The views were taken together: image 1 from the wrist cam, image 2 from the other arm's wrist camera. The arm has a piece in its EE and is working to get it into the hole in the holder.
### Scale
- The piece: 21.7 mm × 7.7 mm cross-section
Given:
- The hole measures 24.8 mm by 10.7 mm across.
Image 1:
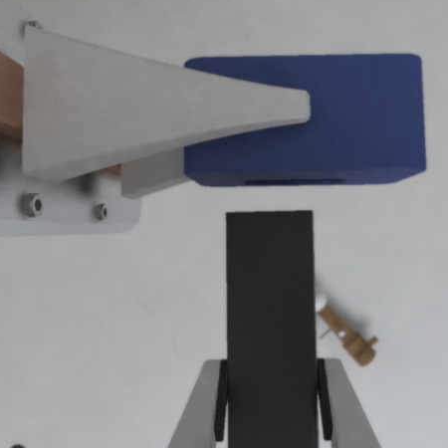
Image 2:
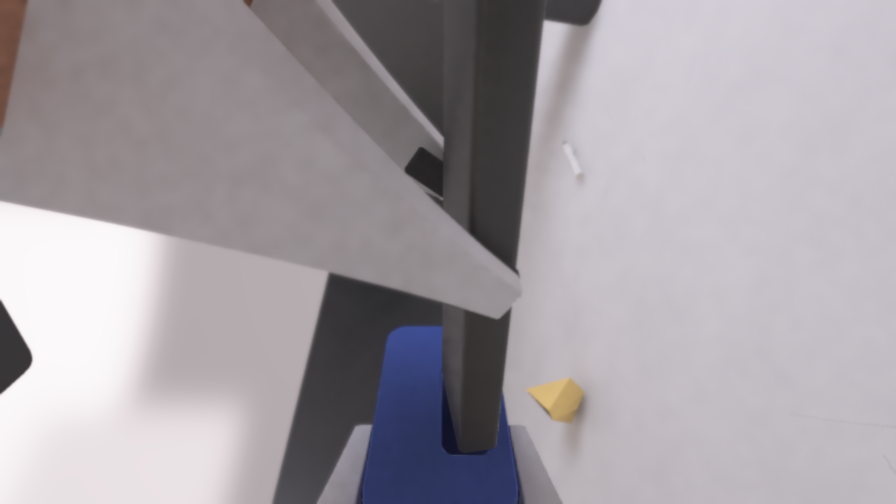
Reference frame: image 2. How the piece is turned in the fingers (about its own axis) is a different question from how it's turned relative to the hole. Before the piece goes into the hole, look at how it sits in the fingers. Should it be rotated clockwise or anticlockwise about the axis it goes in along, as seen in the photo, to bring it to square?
It should be rotated clockwise.

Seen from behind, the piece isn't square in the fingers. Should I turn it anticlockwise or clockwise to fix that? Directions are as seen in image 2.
clockwise

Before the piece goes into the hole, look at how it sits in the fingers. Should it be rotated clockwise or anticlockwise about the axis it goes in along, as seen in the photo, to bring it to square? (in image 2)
It should be rotated clockwise.

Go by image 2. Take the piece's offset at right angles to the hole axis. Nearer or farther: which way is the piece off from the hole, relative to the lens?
Nearer

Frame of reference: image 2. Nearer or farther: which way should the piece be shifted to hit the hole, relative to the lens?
Farther

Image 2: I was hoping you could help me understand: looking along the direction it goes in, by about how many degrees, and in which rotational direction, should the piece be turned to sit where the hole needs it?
9° clockwise

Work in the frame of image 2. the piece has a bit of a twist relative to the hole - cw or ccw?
ccw

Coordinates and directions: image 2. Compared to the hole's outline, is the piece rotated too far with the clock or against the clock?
against
